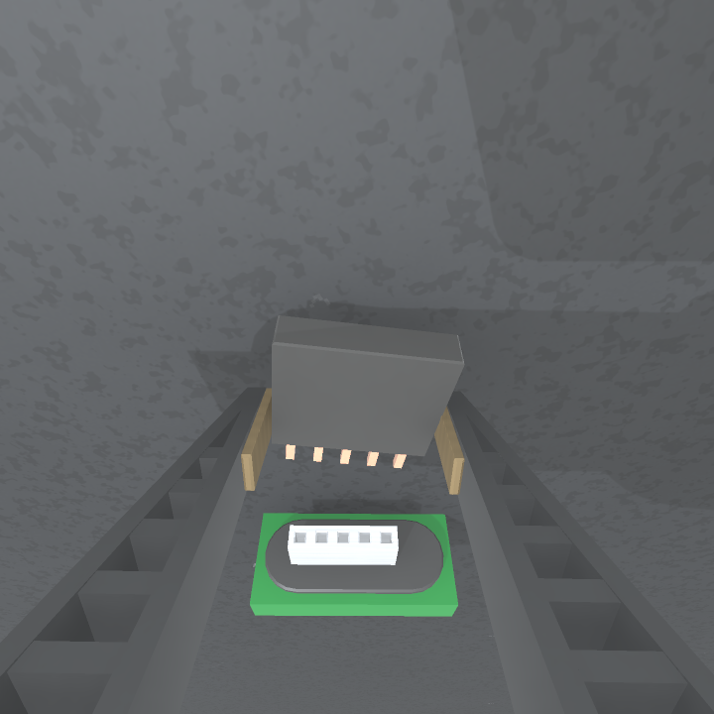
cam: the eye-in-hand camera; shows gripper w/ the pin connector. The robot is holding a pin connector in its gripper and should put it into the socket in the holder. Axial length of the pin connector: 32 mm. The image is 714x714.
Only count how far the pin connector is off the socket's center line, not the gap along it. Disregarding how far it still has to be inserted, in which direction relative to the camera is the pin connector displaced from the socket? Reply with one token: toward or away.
away

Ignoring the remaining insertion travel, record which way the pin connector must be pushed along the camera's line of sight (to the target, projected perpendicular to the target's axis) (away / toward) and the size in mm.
Toward, 1.4 mm

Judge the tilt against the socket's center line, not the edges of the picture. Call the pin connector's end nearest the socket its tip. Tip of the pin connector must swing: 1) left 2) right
2
